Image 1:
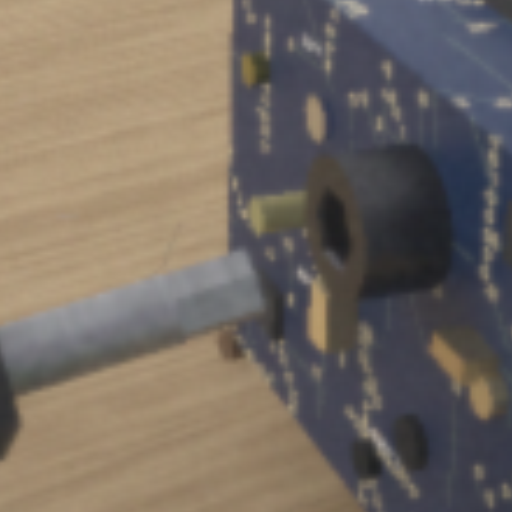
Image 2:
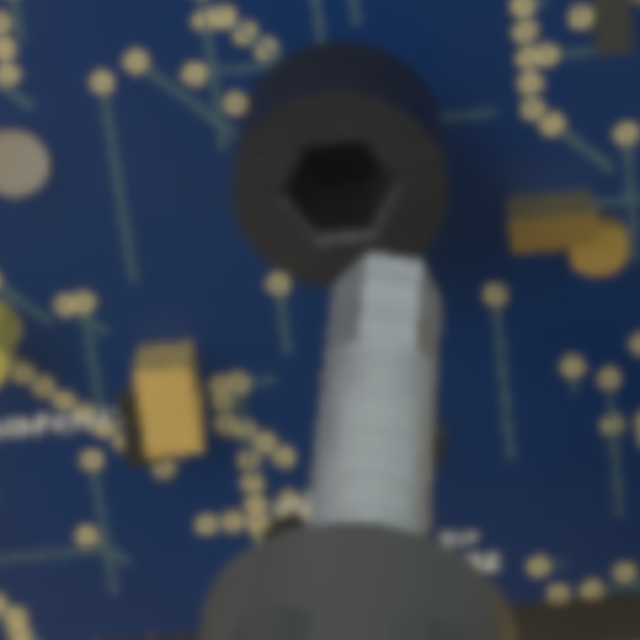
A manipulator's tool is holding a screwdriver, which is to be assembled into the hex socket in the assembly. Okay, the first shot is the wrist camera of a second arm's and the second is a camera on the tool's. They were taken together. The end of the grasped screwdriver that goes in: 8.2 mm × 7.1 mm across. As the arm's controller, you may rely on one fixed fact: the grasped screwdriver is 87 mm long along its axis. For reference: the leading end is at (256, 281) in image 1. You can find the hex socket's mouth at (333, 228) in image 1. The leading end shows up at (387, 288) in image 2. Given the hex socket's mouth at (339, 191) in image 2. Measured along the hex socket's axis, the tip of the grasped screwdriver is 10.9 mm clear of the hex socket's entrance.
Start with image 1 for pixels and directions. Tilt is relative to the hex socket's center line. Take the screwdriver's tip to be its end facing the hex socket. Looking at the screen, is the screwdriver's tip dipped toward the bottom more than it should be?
No

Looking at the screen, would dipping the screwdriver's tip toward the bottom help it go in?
Yes

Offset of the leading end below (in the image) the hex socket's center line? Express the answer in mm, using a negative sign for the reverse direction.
4.6

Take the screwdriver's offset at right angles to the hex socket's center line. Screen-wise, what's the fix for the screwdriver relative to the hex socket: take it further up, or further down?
Take it further up on the screen.

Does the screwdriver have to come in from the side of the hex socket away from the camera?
No

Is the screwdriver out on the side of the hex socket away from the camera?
No

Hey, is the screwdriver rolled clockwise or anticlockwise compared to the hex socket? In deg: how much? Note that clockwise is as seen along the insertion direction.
15° clockwise

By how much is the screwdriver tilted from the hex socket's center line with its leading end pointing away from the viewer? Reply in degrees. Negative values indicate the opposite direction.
-11

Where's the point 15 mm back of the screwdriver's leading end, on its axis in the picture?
(131, 322)

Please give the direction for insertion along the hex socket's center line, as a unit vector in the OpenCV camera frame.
[0.96, -0.11, 0.26]

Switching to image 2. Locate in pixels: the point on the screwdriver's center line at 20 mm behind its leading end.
(371, 482)

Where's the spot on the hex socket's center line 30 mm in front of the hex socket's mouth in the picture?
(334, 382)

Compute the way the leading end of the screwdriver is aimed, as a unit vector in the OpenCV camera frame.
[0.05, -0.57, 0.82]

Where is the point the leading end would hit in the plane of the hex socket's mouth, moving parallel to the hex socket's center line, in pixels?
(386, 225)

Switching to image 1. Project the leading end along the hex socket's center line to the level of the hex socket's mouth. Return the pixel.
(344, 267)
